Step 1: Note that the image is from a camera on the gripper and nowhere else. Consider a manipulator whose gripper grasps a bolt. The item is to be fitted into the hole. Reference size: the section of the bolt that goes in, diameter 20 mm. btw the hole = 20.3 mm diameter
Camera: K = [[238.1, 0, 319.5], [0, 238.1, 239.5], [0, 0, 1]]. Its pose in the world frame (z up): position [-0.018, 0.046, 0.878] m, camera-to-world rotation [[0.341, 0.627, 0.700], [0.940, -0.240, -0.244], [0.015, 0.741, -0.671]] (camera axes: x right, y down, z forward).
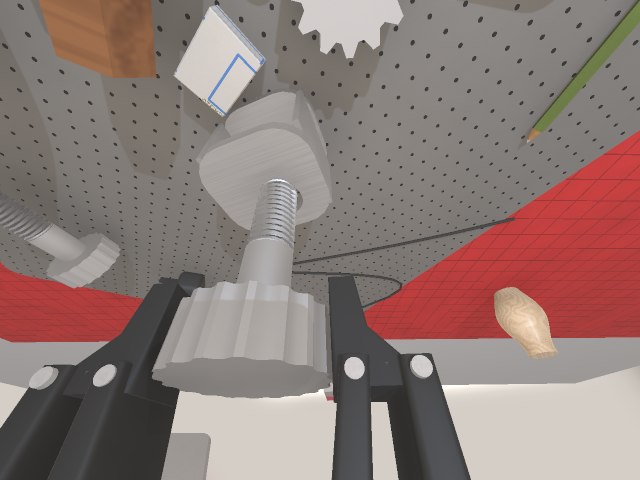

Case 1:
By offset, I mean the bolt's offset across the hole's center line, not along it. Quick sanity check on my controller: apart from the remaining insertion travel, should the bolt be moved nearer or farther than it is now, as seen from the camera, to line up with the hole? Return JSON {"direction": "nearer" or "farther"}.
{"direction": "farther"}

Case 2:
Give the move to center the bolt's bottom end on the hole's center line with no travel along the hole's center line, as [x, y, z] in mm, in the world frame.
[4.7, 0.4, 0.0]

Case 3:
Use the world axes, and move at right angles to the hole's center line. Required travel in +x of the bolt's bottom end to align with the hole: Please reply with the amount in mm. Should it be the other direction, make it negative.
5

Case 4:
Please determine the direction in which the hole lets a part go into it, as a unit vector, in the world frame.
[0.00, 0.00, -1.00]
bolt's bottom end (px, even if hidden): [279, 193]
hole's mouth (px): [283, 200]
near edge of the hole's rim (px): [286, 184]
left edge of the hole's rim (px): [264, 196]
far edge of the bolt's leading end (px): [277, 206]
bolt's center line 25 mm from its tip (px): [273, 227]
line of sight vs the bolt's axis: 38°
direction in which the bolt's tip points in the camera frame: [-0.01, -0.74, 0.67]

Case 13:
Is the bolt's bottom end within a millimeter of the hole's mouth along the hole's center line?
yes
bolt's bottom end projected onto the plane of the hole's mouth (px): [279, 193]
